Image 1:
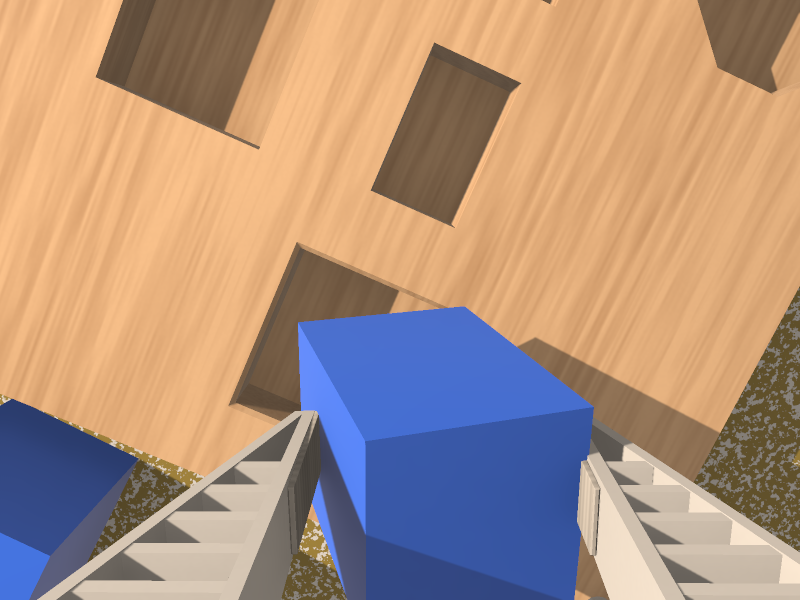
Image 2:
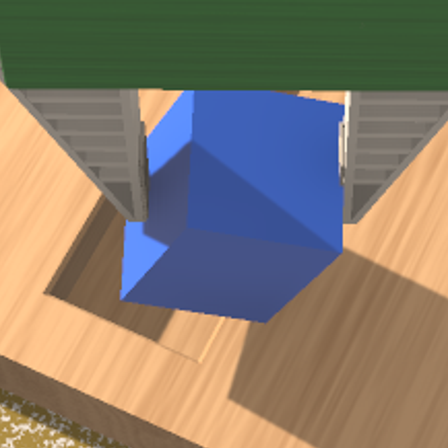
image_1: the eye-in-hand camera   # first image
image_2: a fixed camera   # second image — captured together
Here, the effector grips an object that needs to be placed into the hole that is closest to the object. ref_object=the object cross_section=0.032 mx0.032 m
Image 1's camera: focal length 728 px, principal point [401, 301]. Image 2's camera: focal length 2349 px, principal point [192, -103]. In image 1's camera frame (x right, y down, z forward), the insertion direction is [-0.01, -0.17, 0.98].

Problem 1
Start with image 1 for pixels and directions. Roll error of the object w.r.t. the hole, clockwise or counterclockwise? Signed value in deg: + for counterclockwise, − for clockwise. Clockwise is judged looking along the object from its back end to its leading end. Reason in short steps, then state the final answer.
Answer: Across its leading end, its midline runs from [300, 404] to [461, 383]
Matched to the hole, that would run from [307, 369] to [453, 414]
So it's rolled about 25° counterclockwise
=> 25
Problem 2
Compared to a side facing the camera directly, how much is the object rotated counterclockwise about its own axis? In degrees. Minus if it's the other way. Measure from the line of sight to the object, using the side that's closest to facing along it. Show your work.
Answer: Across its leading end, its midline runs from [300, 404] to [461, 383]
Square to the camera, that would run from [314, 442] to [451, 344]
So it's rolled about 32° clockwise
=> -32
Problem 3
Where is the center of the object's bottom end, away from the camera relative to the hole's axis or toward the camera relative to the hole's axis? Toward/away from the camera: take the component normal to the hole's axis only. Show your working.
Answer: Image 1: leading end at [383, 393], hole at [346, 361]
Image 2: leading end at [197, 240], hole at [160, 258]
Let g be the gap along the axis, d the offset away from image 1's camera, and s the offset to the right in image 1
s ≈ 8.4 mm
In image 1 it looks 4.0 mm out along the axis: 0.26 g + 0.96 d - 0.1 s = 4.0
In image 2 it looks 3.8 mm out along the axis: 0.49 g - 0.86 d - 0.18 s = 3.8
Solving: g = 13.3 mm, d = 1.4 mm
=> Away
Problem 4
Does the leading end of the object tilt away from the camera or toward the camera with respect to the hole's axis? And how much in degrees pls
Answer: Toward, 5°
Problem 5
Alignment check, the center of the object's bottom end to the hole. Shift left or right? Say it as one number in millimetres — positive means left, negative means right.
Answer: 8.4
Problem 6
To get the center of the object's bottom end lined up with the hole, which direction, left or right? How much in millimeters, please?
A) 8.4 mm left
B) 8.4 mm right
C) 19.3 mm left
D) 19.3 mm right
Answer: A
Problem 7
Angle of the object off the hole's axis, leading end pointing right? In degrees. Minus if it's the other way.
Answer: -19
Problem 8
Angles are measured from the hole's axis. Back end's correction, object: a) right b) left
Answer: b
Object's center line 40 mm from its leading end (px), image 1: [466, 509]
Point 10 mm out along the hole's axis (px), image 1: [342, 374]
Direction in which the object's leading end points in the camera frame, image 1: [-0.31, -0.30, 0.90]
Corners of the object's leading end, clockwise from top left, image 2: [129, 159], [270, 183], [265, 323], [120, 300]
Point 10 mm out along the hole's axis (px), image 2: [159, 236]
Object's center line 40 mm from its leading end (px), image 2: [259, 173]
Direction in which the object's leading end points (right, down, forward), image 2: [-0.31, 0.46, 0.83]
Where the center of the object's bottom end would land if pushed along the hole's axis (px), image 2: [196, 271]
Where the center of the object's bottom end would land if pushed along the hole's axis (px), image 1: [385, 374]
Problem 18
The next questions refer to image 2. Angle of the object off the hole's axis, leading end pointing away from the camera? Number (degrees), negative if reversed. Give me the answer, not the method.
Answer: 9
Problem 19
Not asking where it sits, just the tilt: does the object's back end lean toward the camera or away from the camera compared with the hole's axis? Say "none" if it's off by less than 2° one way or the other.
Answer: Toward
